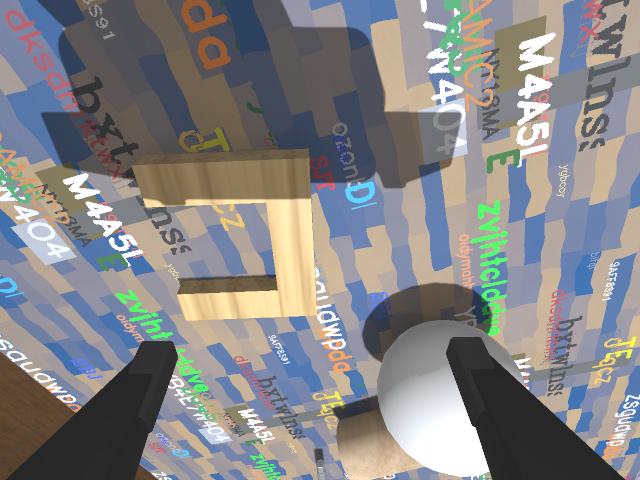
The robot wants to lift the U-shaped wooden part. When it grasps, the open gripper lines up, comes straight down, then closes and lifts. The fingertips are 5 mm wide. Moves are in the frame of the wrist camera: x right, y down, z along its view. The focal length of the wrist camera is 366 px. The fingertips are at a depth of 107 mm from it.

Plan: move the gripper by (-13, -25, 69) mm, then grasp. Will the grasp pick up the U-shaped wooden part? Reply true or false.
true

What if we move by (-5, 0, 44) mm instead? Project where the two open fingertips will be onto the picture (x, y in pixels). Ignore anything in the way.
(205, 316) and (397, 314)

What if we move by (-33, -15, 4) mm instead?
(72, 295) and (334, 293)
